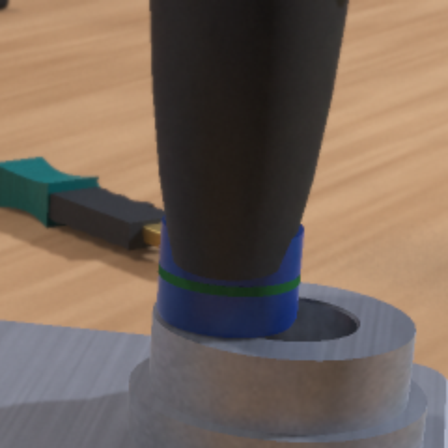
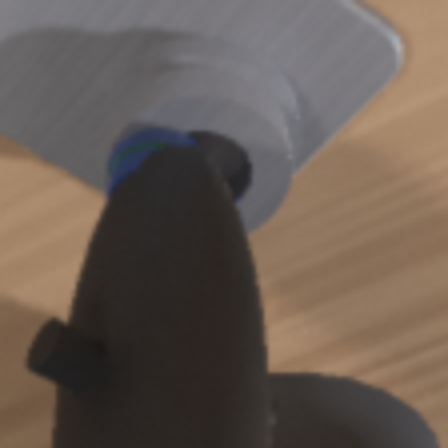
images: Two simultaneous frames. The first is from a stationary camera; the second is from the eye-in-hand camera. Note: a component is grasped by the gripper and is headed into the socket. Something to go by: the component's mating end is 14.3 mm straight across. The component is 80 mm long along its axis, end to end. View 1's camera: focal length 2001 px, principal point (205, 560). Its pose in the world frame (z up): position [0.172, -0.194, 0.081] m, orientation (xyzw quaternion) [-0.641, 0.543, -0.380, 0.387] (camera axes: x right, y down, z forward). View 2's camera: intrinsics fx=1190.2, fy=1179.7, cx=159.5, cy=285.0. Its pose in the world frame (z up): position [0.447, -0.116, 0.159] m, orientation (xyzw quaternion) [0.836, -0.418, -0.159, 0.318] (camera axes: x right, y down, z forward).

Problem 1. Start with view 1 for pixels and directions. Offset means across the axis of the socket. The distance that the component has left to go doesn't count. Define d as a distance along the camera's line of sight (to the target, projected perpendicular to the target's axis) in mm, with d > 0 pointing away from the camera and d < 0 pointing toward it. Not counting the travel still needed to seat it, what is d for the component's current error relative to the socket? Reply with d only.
-1.8
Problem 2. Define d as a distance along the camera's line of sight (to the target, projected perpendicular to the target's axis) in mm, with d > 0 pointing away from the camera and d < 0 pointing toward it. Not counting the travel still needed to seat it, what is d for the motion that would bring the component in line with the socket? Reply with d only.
1.8
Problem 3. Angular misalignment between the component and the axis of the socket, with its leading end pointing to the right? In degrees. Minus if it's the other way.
0
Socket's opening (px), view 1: (284, 317)
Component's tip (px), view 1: (226, 317)
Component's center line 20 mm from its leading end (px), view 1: (240, 120)
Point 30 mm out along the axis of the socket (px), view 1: (310, 18)
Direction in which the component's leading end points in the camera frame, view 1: [-0.07, 0.91, 0.41]
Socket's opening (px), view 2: (198, 175)
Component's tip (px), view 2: (157, 166)
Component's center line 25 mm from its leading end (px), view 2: (157, 280)
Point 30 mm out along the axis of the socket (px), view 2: (204, 315)
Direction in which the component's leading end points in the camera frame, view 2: [0.00, -0.66, 0.75]
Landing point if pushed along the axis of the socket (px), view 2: (157, 165)
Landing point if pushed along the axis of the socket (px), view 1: (226, 318)
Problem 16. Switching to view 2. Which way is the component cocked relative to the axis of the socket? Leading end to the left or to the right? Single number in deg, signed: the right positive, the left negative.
0
